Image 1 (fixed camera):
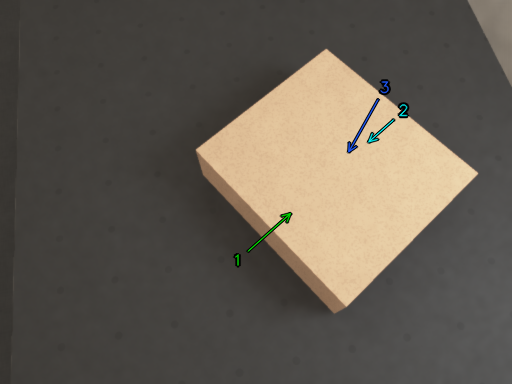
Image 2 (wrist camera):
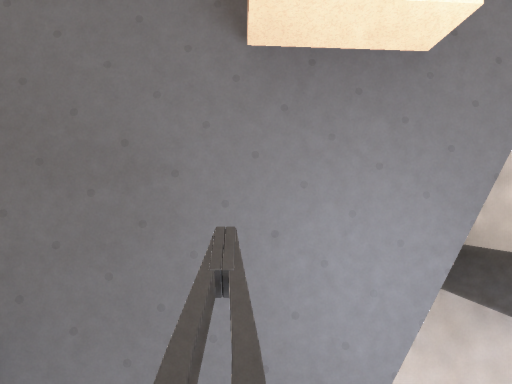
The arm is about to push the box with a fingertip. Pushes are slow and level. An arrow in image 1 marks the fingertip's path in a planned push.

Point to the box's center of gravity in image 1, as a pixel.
(330, 174)
